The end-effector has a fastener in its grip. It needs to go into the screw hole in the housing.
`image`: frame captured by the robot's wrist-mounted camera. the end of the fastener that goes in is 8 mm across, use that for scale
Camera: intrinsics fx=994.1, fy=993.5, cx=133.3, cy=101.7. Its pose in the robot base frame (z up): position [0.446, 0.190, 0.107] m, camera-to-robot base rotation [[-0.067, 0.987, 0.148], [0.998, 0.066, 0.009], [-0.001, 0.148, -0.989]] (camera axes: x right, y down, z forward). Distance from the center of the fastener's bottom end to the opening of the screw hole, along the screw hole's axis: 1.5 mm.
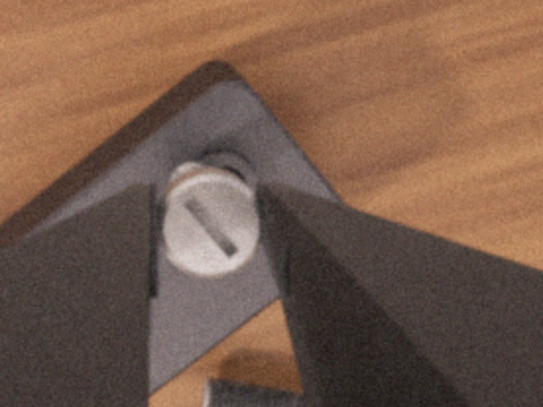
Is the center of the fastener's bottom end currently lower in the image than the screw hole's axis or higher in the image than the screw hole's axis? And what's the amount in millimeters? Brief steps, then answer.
Tip at (191, 184), screw hole at (223, 190)
Gap along the axis ≈ 1.5 mm
Pushed straight in, it lands at (191, 182)
Its miss has a component of 7.7 px up in the image
Scale that way ≈ 5.54 px/mm
Offset = 7.7 / 5.54 = 1.4 mm
So: 1.4 mm higher

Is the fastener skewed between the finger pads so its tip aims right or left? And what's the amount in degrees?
3 deg left

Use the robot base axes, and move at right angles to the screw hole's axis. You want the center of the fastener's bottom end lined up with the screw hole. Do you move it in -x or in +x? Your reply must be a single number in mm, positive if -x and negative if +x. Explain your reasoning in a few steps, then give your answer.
Move right ≈ 5.7 mm, along [-0.07, 1.00, 0.00]
Move down in the image ≈ 1.4 mm, along [1.00, 0.07, 0.00]
x: 5.7 × -0.07 + 1.4 × 1.0 = 1.0 mm
So: -1.0

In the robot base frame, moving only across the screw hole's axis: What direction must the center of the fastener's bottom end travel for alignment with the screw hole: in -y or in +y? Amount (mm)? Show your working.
Move right ≈ 5.7 mm, along [-0.07, 1.00, 0.00]
Move down in the image ≈ 1.4 mm, along [1.00, 0.07, 0.00]
y: 5.7 × 1.0 + 1.4 × 0.07 = 5.8 mm
So: 5.8 mm +y

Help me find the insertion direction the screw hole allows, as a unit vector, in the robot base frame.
[0.00, 0.00, -1.00]

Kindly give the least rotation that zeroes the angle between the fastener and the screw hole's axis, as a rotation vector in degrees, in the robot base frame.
[2, 2, 0]

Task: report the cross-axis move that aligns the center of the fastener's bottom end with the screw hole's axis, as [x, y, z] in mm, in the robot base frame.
[1.0, 5.8, 0.0]

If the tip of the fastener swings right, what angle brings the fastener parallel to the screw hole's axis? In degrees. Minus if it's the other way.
2

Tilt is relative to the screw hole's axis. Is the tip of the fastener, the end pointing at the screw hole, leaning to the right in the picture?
No

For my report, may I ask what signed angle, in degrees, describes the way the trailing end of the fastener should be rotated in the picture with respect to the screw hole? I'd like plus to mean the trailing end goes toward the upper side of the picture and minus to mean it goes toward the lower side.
-2°

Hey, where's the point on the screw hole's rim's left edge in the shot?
(198, 190)

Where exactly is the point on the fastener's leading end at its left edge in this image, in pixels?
(169, 184)

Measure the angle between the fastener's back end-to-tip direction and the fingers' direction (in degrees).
4

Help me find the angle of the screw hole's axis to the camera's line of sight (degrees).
14

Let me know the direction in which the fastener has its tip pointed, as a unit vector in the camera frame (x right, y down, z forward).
[-0.03, -0.11, 0.99]

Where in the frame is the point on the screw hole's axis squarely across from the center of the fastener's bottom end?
(224, 192)
